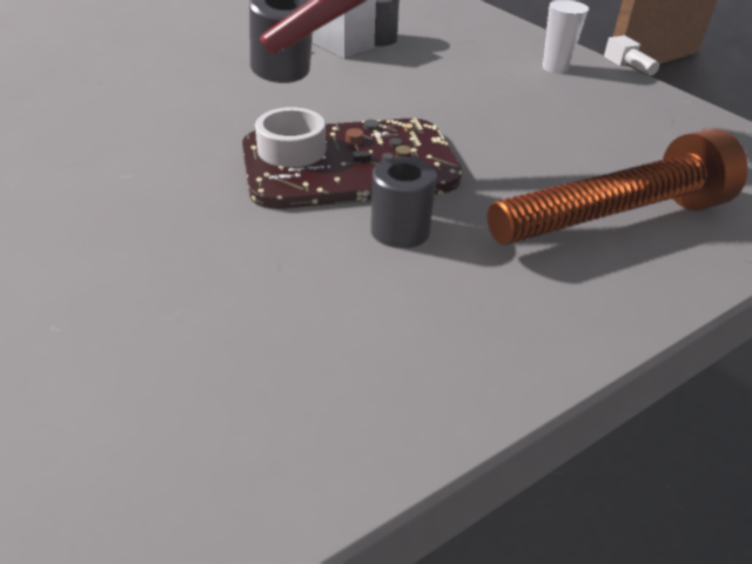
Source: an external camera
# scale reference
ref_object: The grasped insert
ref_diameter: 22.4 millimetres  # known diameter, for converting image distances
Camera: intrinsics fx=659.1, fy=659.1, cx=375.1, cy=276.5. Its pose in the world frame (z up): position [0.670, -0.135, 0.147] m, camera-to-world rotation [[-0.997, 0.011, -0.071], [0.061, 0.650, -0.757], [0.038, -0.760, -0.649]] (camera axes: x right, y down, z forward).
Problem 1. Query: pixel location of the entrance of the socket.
(290, 122)
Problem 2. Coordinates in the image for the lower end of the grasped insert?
(280, 65)
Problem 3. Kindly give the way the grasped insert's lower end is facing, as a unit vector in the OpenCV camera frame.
[-0.14, 0.63, 0.76]
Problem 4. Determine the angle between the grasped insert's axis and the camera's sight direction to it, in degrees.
57°
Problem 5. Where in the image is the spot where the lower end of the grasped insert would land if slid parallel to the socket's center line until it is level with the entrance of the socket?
(284, 132)
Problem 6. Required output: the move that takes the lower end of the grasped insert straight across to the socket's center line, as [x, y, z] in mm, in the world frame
[-2.3, -8.6, 0.0]
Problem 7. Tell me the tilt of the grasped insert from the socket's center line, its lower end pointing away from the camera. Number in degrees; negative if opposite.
11
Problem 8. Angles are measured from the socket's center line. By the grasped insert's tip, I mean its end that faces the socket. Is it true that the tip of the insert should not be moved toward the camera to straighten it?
No
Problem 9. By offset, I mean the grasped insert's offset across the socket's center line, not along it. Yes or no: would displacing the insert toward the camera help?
No
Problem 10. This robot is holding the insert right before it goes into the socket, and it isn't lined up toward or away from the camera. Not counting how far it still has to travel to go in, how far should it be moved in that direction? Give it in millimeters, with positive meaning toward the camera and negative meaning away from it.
-8.4 mm
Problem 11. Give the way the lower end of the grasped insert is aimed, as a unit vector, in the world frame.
[0.09, -0.18, -0.98]
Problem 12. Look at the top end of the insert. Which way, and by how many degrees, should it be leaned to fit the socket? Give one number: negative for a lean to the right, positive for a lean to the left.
+5°
